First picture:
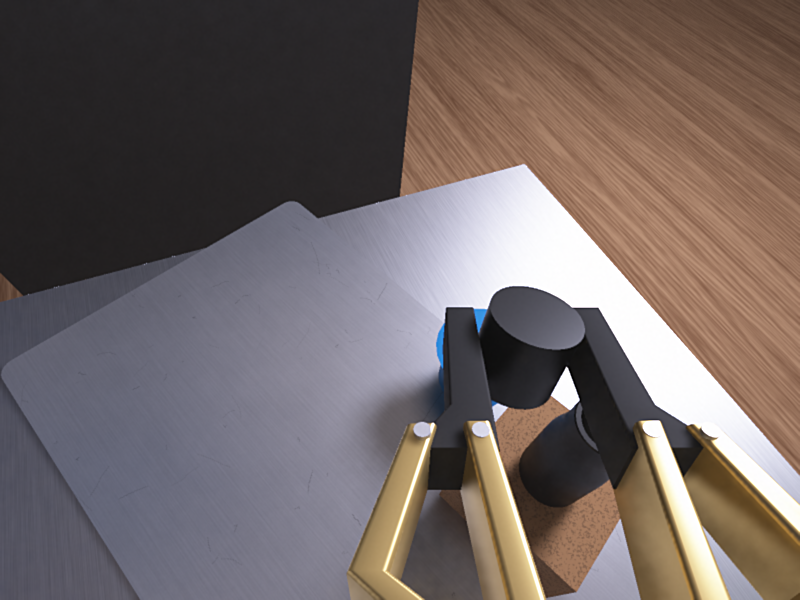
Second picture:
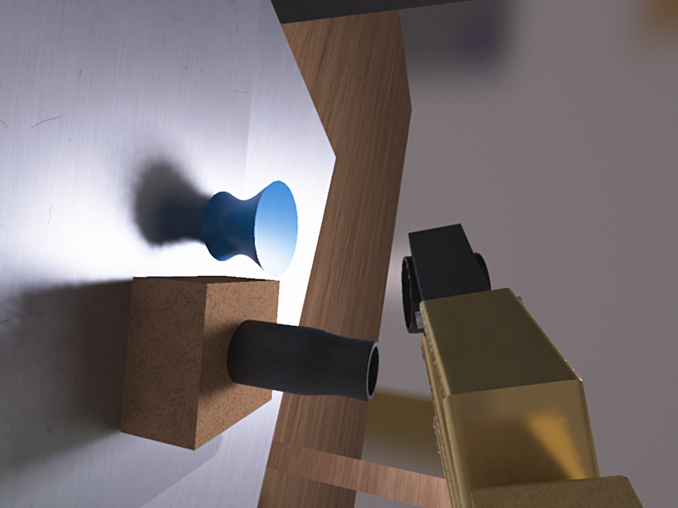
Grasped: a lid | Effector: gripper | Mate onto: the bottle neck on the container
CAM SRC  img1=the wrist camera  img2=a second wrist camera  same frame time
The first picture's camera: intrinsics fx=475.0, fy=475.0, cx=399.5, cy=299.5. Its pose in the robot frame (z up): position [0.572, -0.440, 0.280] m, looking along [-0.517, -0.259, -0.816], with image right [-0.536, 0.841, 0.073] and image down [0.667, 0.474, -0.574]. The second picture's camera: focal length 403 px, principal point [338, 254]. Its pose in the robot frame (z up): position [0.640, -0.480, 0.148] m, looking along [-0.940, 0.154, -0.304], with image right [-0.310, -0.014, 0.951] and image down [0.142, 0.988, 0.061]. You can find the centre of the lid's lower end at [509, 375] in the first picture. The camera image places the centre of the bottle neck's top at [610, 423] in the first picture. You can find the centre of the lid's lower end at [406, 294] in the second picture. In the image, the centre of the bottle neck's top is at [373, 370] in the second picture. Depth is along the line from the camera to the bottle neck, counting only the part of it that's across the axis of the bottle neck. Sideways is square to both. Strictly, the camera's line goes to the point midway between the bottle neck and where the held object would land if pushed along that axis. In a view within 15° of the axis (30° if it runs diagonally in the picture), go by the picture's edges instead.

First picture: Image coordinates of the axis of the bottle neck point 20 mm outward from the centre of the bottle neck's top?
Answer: [635, 402]
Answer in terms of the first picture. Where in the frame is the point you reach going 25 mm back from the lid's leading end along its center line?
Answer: [532, 324]
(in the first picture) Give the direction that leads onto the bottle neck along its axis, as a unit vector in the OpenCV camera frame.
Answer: [-0.07, 0.57, 0.82]
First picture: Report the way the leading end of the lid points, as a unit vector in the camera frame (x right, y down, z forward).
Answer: [-0.16, 0.77, 0.62]
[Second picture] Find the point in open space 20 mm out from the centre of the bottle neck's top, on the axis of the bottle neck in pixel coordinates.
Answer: [416, 377]
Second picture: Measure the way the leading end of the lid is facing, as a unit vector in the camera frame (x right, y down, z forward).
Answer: [-1.00, 0.05, 0.04]
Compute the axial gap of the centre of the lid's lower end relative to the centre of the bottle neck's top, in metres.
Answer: 0.016 m
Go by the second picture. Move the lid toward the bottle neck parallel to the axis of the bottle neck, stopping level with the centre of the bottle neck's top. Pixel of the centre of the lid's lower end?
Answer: [369, 291]
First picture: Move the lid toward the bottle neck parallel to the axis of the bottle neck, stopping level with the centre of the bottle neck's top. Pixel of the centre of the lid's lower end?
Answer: [499, 392]
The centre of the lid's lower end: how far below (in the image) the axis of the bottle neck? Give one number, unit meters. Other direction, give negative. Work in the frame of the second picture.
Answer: -0.034
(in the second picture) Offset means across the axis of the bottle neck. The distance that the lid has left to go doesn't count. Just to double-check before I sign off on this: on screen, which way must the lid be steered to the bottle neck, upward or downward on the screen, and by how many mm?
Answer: Downward, 34 mm
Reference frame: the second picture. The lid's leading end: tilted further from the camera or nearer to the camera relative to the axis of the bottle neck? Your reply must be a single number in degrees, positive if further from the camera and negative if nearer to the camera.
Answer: -14
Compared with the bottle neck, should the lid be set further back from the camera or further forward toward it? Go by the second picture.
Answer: Further back
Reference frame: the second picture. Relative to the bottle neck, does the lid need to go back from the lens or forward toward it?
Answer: Back from the lens, 27 mm.
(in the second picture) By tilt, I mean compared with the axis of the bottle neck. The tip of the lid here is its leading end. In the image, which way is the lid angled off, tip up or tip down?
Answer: Tip down
